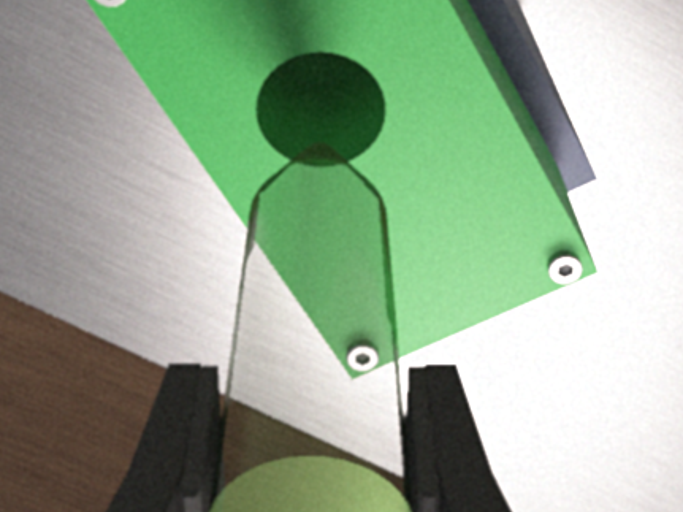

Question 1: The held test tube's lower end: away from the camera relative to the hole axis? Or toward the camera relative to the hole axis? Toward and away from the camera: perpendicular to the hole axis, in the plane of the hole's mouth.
Away
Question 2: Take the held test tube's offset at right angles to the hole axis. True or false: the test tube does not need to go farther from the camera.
True
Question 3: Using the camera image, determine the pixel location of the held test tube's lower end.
(319, 155)
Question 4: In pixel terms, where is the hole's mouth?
(320, 110)
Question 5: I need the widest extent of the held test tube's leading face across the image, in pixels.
31 px
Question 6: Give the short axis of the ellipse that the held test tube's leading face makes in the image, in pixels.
27 px
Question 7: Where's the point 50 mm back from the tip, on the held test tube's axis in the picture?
(315, 347)
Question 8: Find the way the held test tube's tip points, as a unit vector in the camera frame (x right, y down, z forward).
[0.00, -0.38, 0.92]
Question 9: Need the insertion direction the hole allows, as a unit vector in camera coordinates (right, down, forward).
[0.00, -0.38, 0.92]
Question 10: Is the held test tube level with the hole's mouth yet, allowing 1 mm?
No
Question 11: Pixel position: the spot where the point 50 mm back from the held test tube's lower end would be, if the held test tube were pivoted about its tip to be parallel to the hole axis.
(315, 347)
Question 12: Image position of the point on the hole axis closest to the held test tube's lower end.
(320, 134)
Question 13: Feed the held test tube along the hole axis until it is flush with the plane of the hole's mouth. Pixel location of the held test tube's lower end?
(320, 131)
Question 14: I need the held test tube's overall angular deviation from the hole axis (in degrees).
0.0°
